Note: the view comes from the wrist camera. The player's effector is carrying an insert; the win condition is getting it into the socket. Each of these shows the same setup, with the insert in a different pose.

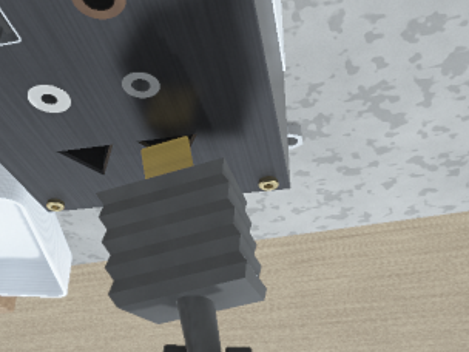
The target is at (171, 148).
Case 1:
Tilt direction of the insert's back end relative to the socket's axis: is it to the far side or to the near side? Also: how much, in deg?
7° to the far side
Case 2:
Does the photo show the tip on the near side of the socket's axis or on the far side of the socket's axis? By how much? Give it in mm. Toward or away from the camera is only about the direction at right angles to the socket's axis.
3 mm to the near side
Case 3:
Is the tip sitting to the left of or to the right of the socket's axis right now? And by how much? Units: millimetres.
1 mm left
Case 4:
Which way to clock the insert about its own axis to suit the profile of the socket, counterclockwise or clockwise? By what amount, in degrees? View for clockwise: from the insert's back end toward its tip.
1° clockwise
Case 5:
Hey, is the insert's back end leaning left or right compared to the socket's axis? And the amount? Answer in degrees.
12° right

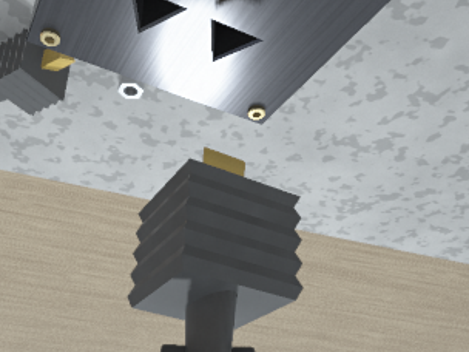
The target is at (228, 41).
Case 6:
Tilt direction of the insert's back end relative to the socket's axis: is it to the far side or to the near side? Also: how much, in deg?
1° to the near side
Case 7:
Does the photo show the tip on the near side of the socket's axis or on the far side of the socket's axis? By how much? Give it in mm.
13 mm to the far side
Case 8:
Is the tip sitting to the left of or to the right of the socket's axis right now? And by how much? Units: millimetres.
2 mm left
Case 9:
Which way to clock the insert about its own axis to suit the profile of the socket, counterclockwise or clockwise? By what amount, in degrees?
0°
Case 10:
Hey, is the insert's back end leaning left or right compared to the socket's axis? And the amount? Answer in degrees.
2° left

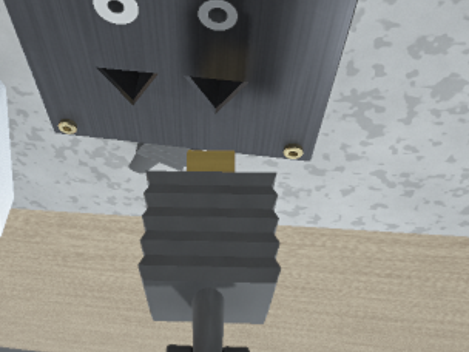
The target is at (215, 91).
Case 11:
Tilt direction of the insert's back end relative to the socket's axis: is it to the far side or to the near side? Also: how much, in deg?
1° to the near side
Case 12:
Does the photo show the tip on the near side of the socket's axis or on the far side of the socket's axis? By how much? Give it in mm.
13 mm to the far side
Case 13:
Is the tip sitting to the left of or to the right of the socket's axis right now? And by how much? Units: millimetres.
1 mm right
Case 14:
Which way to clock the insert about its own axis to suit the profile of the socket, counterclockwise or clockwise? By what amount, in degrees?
0°
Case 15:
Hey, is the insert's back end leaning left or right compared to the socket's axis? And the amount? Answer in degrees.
7° right

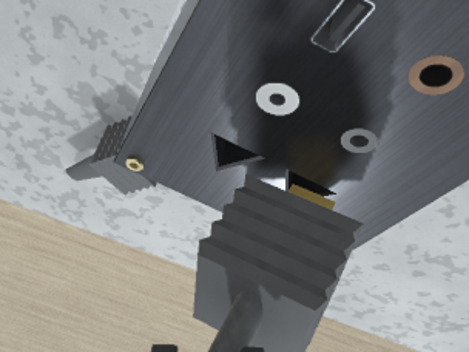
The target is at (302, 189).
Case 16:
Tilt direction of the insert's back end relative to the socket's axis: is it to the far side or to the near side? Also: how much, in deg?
7° to the near side
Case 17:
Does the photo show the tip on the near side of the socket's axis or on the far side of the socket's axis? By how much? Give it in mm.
1 mm to the far side
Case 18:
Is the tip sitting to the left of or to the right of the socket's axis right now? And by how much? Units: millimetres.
3 mm right
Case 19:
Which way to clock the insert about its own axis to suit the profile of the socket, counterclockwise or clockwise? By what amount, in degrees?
23° clockwise
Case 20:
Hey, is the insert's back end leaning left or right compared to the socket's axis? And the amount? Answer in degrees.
15° left

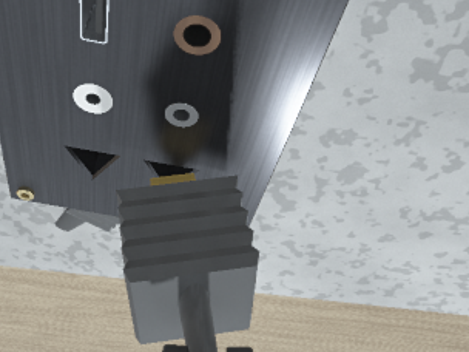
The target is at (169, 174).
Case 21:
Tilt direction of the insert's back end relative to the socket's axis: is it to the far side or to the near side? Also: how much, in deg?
8° to the near side
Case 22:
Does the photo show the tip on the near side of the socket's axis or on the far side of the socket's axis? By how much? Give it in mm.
2 mm to the near side
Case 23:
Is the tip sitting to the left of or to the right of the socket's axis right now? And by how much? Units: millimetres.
1 mm right
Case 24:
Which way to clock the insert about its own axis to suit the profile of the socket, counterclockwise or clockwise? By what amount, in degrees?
9° clockwise
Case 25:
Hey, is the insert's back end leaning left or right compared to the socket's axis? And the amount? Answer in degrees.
14° right

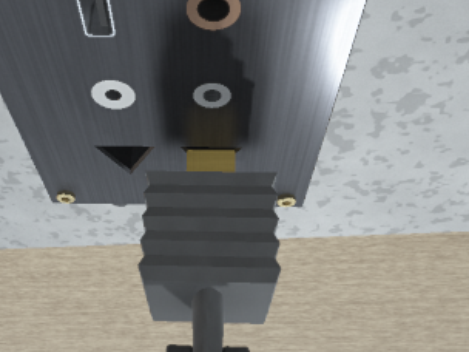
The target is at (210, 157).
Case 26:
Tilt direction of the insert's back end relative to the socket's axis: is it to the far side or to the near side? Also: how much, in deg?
0°
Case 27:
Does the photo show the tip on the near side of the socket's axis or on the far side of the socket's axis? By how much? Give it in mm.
0 mm
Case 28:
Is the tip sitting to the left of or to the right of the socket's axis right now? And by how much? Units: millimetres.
0 mm
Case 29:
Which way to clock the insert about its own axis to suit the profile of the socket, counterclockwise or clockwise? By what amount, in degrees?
0°
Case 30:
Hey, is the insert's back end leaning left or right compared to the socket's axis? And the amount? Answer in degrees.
0°

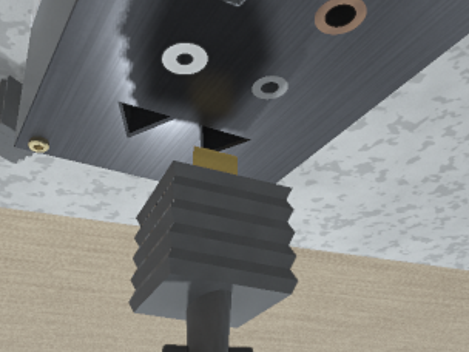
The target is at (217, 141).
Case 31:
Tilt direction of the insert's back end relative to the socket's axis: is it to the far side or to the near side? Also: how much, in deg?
1° to the near side
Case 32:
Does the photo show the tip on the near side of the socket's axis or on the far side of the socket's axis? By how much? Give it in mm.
1 mm to the near side
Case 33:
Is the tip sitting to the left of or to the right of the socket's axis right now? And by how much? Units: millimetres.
2 mm left
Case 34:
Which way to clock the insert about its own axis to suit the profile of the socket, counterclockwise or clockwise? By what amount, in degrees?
7° clockwise
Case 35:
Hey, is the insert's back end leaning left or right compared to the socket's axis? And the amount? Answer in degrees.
3° left

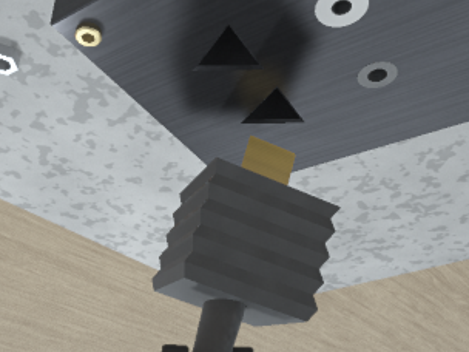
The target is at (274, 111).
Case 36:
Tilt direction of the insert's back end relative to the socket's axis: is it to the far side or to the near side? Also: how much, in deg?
7° to the far side
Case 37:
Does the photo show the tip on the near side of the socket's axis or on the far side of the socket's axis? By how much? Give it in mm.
6 mm to the far side
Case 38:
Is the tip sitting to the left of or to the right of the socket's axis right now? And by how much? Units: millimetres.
2 mm left
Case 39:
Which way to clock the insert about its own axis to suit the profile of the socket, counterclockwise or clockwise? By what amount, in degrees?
39° clockwise
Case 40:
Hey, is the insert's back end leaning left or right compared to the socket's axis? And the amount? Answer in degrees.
16° left
